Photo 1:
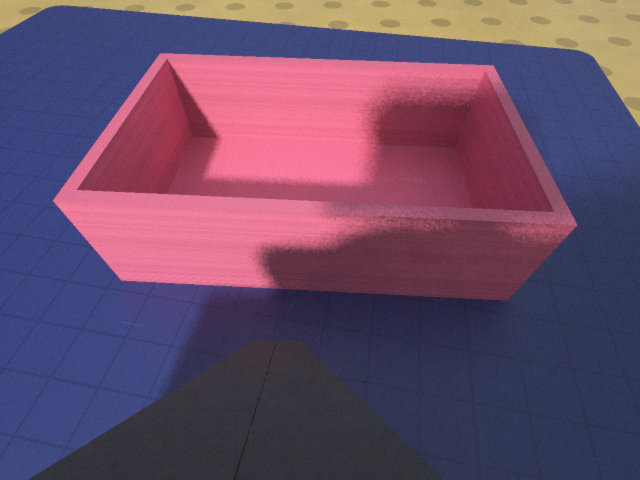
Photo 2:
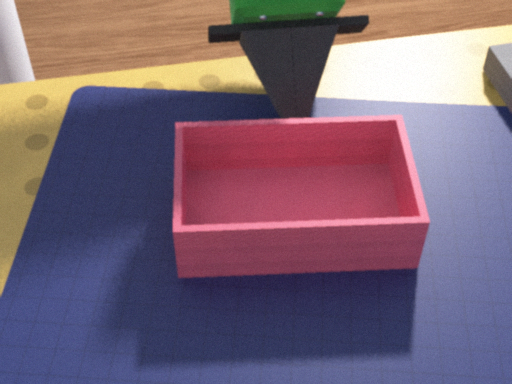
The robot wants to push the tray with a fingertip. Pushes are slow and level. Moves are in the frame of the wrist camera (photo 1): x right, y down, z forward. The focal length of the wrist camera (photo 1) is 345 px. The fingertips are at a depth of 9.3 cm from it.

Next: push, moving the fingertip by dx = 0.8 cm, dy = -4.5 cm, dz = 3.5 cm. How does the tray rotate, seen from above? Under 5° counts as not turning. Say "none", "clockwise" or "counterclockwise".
none
